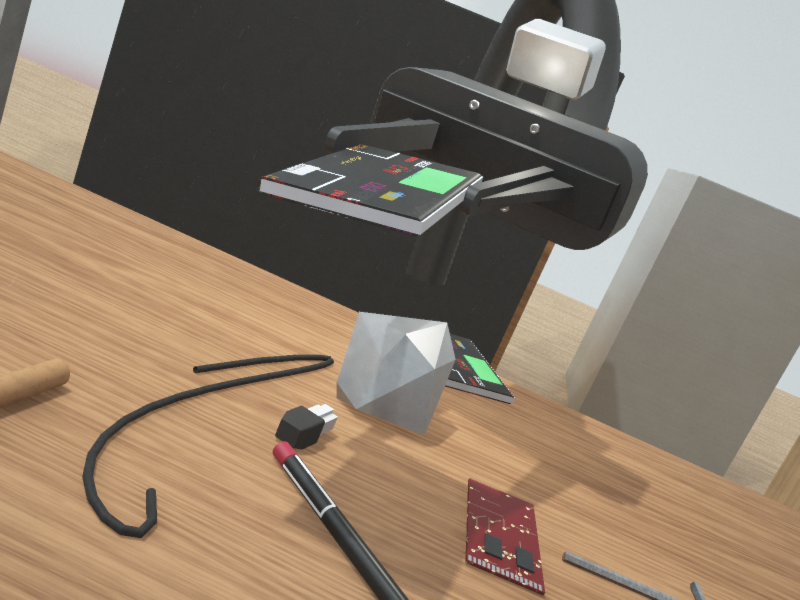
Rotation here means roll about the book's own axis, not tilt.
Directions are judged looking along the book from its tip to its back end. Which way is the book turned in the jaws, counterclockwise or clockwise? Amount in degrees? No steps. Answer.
Counterclockwise, 7 deg
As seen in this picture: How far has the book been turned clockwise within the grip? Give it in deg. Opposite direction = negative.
-7
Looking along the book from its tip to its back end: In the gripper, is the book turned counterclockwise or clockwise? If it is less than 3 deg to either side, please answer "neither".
Counterclockwise
